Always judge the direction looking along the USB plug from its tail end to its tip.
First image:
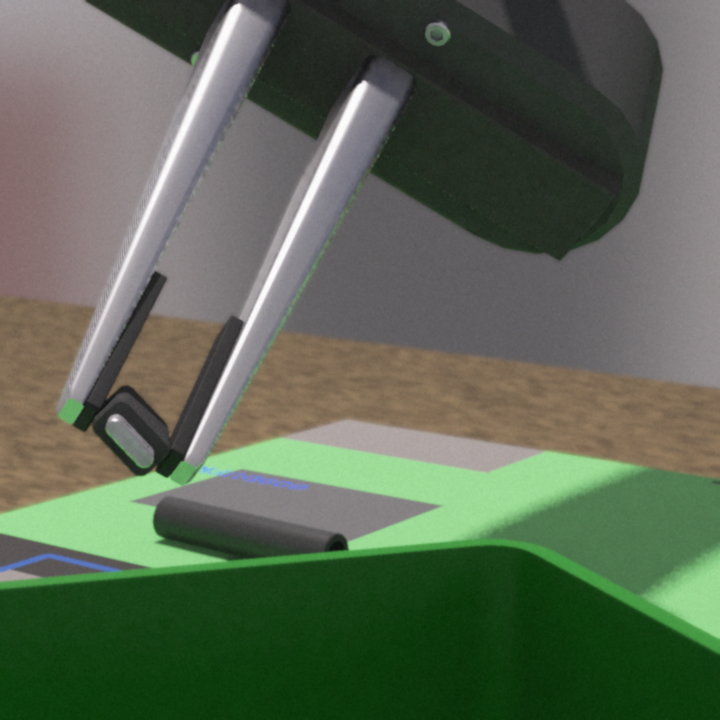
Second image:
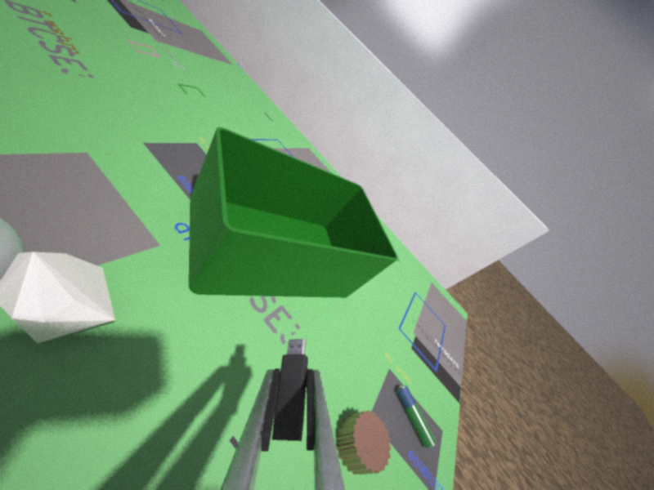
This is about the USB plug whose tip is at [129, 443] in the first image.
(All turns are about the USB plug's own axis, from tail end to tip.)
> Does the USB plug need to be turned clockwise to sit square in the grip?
Yes
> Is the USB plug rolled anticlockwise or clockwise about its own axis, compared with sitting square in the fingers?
Anticlockwise
